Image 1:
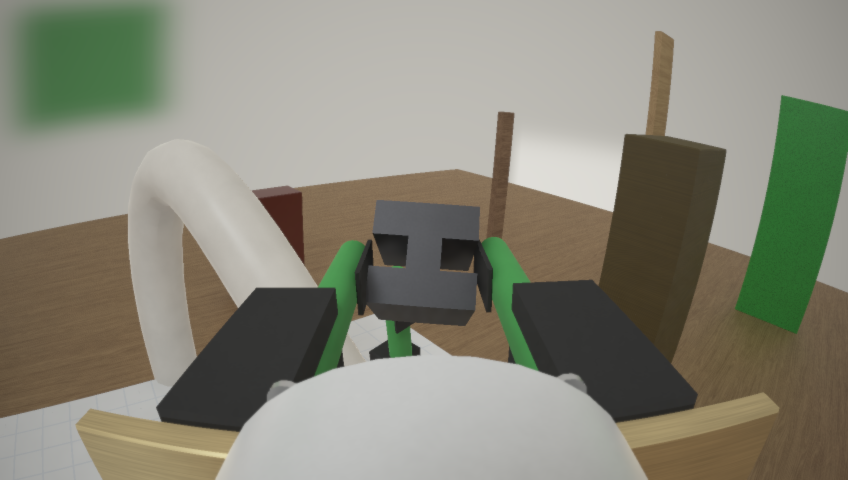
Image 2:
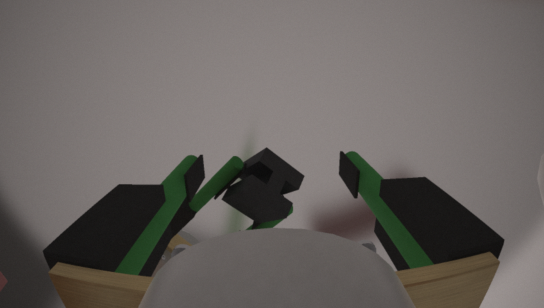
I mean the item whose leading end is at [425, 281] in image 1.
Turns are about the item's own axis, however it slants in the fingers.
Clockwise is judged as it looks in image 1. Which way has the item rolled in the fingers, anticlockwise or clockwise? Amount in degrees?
6° clockwise
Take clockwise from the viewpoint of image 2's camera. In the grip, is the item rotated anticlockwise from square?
Yes
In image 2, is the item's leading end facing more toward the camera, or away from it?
Toward
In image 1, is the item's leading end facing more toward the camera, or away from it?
Away
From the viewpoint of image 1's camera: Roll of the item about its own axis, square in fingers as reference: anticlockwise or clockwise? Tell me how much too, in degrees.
6° clockwise
